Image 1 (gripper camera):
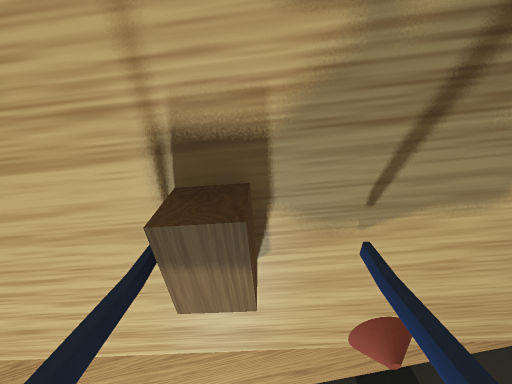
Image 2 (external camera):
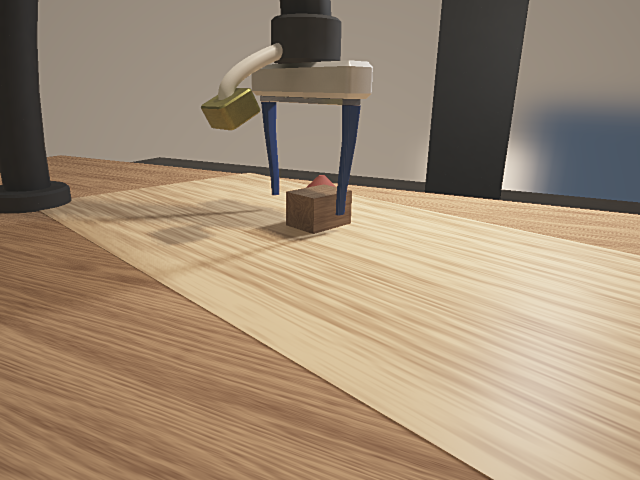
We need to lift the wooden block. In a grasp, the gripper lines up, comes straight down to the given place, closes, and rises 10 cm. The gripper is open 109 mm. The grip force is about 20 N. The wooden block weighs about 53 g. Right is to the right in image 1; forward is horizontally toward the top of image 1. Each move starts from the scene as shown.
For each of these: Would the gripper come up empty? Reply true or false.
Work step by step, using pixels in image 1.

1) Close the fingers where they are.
Open fingertips: (160, 247) and (360, 248)
Their height above the table: 18 mm
Way in: clear.
The fingers overlap it by 19 mm from their tips.
Width at the pads: 42 mm
Once gripped, the pads press on it head-on.
Weight: about 53 g
Center of mass: (214, 247), 1 mm horizontally from the middle of where it's gripped
The pads can hold that.
Answer: false

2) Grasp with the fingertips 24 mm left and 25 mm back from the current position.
Open fingertips: (129, 278) and (310, 280)
Their height above the table: 18 mm
Way in: clear.
The fingers overlap it by 19 mm from their tips.
Width at the pads: 42 mm
Once gripped, the pads press on it head-on.
Weight: about 53 g
Center of mass: (214, 247), 27 mm horizontally from the middle of where it's gripped
The pads can hold that.
Answer: false

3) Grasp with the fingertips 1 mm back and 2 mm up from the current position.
Open fingertips: (159, 251) and (362, 252)
Their height above the table: 20 mm
Way in: clear.
The fingers overlap it by 17 mm from their tips.
Width at the pads: 42 mm
Once gripped, the pads press on it head-on.
Weight: about 53 g
Center of mass: (214, 247), 2 mm horizontally from the middle of where it's gripped
The pads can hold that.
Answer: false
